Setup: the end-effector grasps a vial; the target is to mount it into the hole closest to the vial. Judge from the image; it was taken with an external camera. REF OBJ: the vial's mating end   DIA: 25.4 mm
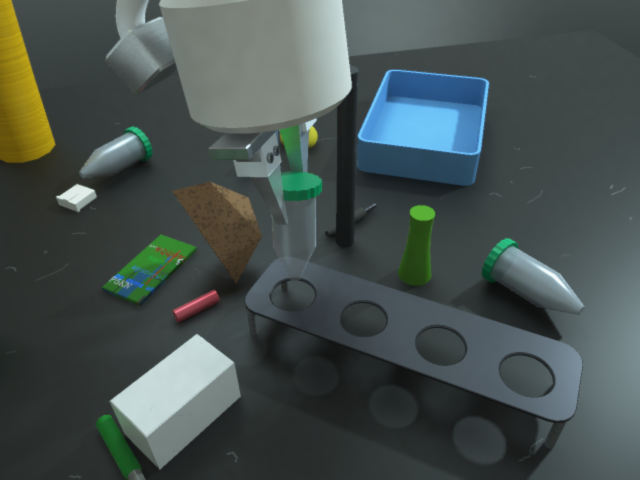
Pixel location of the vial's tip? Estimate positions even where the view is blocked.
[295, 278]
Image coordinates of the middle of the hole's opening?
[293, 293]
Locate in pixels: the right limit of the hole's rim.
[314, 292]
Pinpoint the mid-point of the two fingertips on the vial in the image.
[292, 209]
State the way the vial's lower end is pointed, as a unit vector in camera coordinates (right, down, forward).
[0.00, 0.90, 0.44]
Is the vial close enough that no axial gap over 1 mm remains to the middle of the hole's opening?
No
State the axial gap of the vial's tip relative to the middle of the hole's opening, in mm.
9
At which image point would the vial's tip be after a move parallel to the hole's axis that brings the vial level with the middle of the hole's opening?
[295, 289]
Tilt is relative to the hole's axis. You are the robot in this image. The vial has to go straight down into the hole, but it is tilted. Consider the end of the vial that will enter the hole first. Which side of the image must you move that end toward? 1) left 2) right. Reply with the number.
2
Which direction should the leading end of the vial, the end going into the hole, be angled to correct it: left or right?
right
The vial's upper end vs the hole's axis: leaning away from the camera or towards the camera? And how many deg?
14 degrees away
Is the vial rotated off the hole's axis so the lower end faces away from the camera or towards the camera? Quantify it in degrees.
14 degrees towards
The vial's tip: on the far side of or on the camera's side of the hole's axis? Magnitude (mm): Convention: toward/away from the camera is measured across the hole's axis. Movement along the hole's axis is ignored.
4 mm to the far side
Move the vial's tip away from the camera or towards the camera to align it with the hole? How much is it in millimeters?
4 mm towards
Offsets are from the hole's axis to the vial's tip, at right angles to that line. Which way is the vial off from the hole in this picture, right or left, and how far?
Right, 2 mm
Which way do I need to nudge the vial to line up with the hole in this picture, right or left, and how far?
Left, 2 mm
